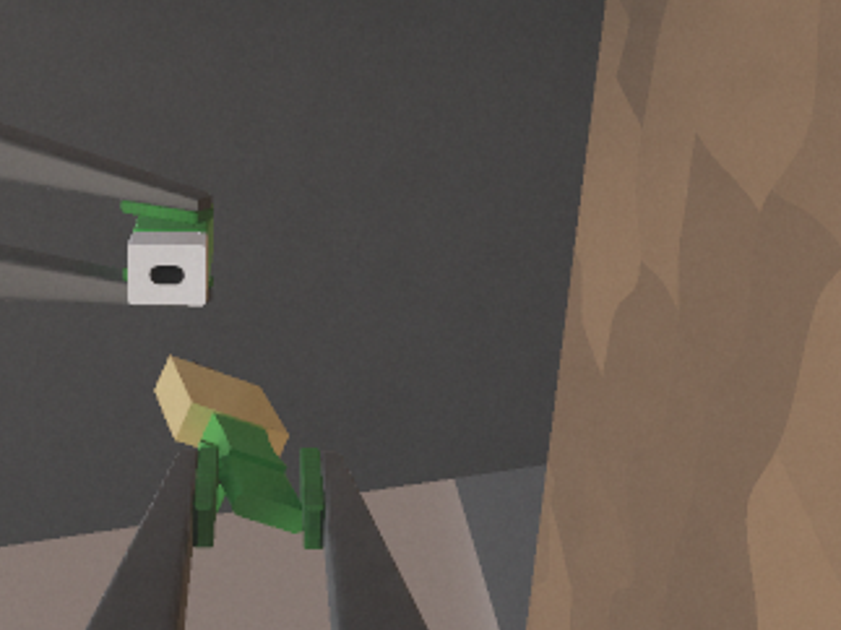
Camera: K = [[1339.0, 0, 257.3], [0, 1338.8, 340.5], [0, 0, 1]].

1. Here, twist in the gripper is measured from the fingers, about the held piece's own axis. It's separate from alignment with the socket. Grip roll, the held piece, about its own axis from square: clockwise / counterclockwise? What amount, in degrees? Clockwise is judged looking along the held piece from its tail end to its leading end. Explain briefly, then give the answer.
Across its leading end, its midline runs from [195, 377] to [201, 363]
Square in the fingers, that would run from [198, 378] to [198, 362]
So it's rolled about 24° clockwise
Answer: Clockwise, 24 degrees

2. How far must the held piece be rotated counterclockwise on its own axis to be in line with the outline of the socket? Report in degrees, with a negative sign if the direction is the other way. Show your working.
Across its leading end, its midline runs from [195, 377] to [201, 363]
Matched to the socket, that would run from [198, 378] to [198, 362]
So it's rolled about 24° clockwise
Answer: +24

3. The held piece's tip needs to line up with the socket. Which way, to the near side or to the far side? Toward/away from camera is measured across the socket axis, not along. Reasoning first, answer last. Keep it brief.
Leading end at [198, 370], socket at [166, 275]
Gap along the axis ≈ 22.0 mm
Pushed straight in, it lands at [205, 319]
Its miss has a component of 36.4 px to the far side
Scale that way ≈ 6.34 px/mm
Offset = 36.4 / 6.34 = 5.7 mm
Answer: Near side

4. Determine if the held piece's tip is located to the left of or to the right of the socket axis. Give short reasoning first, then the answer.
Leading end at [198, 370], socket at [166, 275]
Gap along the axis ≈ 22.0 mm
Pushed straight in, it lands at [205, 319]
Its miss has a component of 46.2 px right
Scale that way ≈ 6.67 px/mm
Offset = 46.2 / 6.67 = 6.9 mm
Answer: Right

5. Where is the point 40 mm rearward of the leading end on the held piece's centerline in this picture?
[265, 502]

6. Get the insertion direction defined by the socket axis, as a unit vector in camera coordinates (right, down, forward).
[0.01, -0.33, 0.94]

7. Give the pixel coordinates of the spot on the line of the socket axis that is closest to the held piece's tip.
[155, 321]

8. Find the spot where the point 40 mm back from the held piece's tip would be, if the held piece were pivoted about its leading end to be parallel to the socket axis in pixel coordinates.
[181, 501]
